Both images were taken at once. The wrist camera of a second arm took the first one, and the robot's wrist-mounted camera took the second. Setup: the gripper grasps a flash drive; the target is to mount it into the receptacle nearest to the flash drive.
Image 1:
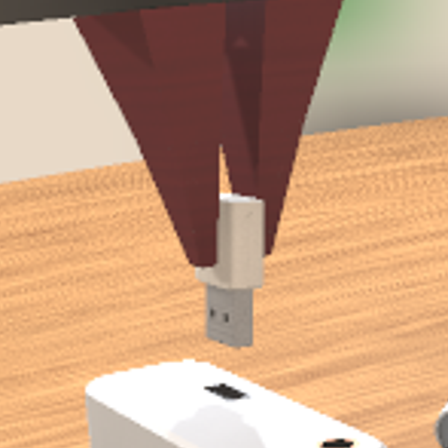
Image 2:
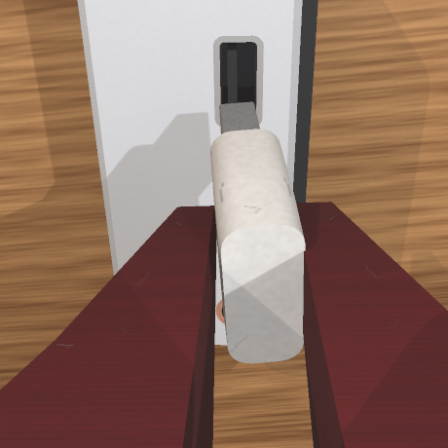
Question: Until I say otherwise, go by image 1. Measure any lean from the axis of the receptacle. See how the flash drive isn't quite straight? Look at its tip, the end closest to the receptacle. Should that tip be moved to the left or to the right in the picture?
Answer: Right

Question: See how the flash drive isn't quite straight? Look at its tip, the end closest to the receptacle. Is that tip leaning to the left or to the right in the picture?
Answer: Left

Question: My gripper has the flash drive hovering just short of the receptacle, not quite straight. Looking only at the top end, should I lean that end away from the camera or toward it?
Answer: Toward the camera.

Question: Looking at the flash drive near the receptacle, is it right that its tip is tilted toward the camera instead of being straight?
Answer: Yes

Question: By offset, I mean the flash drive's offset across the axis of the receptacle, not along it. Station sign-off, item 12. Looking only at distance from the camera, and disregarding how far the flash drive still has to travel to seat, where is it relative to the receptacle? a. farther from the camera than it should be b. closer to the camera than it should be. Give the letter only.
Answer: b

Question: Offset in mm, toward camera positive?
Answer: 2.9 mm

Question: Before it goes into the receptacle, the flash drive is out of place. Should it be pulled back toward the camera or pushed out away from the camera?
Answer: Pushed out

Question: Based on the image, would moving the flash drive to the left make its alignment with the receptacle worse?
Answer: No

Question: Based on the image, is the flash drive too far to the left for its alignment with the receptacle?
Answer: No

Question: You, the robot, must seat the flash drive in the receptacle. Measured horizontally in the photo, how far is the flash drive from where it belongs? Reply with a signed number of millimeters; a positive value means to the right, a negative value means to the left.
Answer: +1.4 mm
